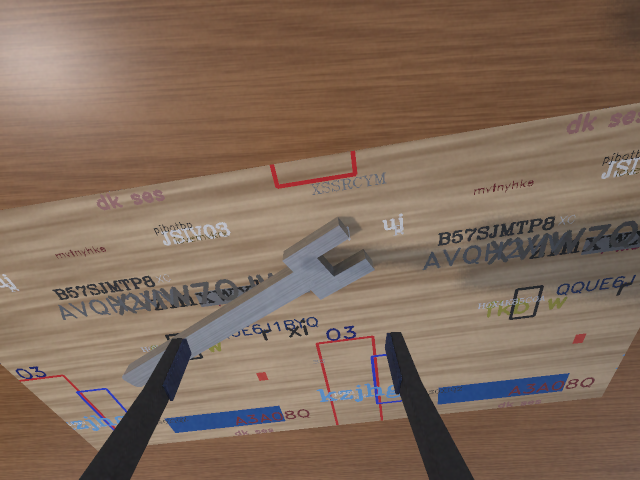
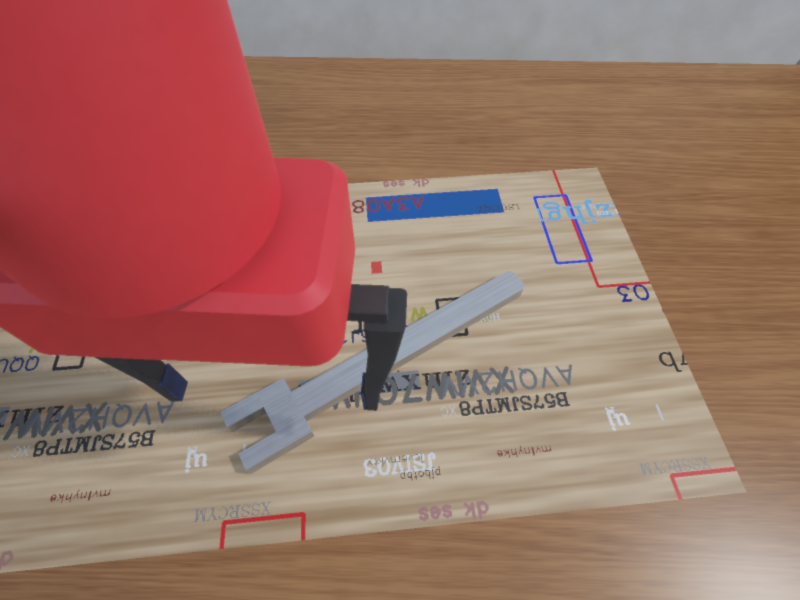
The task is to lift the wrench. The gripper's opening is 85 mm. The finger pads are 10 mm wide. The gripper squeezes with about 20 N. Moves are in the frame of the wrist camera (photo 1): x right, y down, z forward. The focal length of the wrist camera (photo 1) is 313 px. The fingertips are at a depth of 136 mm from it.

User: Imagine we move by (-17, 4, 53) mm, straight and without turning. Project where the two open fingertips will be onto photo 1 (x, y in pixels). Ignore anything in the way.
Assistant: (198, 322) and (339, 318)

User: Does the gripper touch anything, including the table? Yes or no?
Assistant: No

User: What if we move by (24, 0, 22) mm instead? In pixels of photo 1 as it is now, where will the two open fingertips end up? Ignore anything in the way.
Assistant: (255, 330) and (424, 325)

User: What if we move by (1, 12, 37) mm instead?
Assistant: (218, 344) and (372, 340)
